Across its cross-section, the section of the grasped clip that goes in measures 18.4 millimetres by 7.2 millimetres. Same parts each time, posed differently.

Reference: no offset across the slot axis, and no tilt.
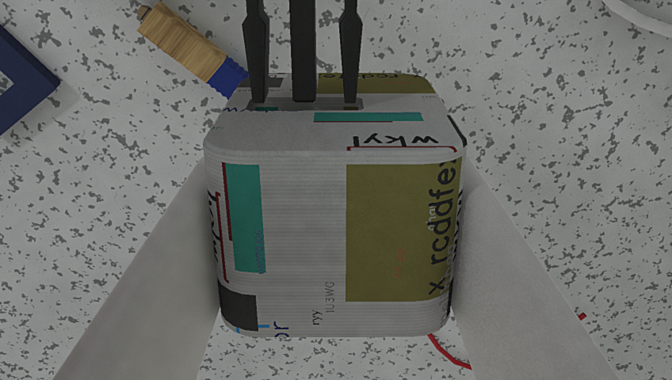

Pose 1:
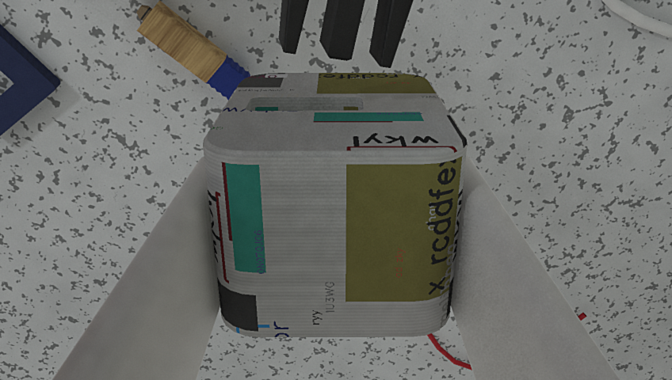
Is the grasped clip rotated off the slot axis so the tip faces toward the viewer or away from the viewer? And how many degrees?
5 deg away
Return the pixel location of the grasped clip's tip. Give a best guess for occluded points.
(334, 52)
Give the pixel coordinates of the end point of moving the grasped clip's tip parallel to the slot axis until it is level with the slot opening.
(334, 111)

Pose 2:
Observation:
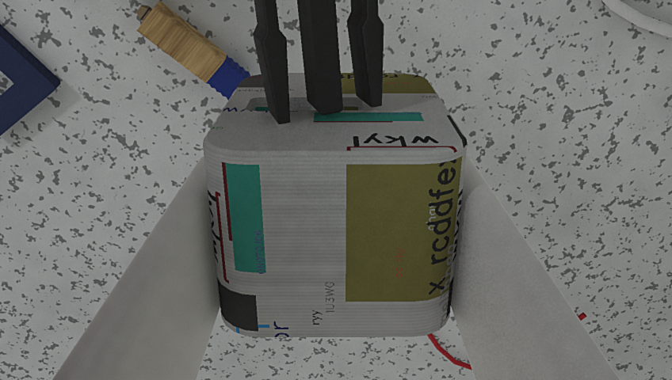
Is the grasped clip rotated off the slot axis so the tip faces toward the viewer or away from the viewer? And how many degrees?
2 deg away
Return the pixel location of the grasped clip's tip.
(324, 108)
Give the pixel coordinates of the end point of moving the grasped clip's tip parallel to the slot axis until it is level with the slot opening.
(325, 113)

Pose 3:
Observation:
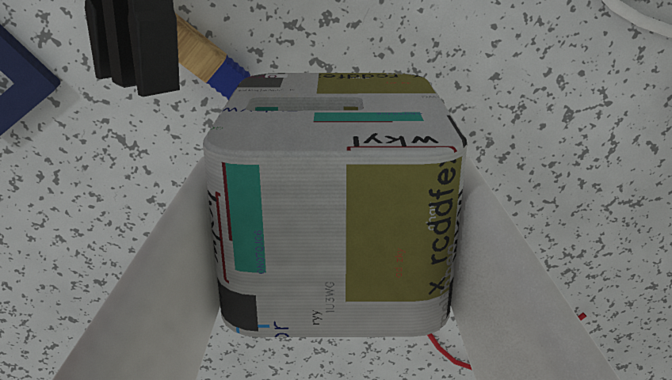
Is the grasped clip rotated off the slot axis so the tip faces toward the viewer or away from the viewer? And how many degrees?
1 deg away
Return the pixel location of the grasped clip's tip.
(136, 83)
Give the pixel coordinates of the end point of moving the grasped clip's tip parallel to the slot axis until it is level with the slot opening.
(138, 92)

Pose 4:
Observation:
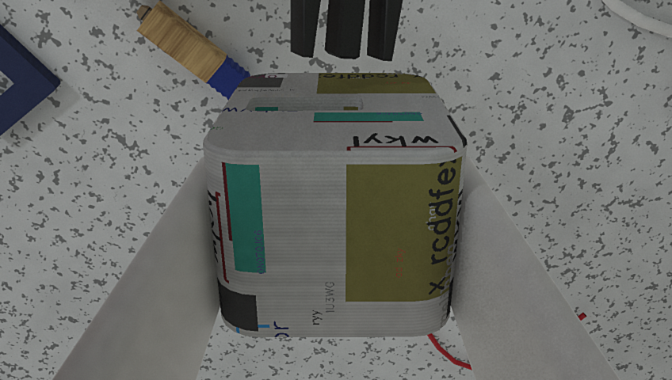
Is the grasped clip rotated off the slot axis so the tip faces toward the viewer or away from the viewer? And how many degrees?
5 deg toward
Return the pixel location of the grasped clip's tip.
(341, 56)
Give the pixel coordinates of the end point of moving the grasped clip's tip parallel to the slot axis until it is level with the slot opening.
(341, 91)

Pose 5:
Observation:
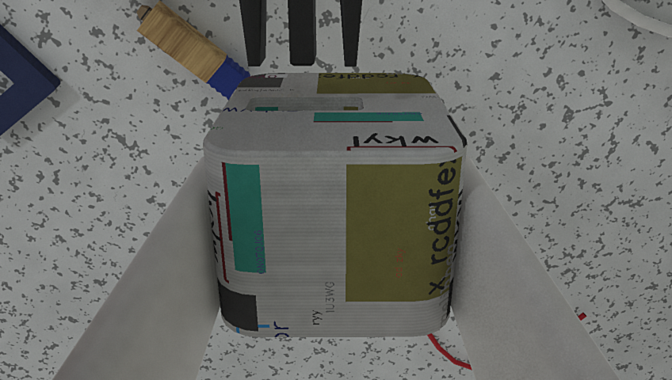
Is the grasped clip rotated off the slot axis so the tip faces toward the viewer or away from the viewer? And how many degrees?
0 deg
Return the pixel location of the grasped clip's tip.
(303, 61)
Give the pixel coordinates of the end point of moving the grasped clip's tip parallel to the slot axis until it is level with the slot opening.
(305, 107)
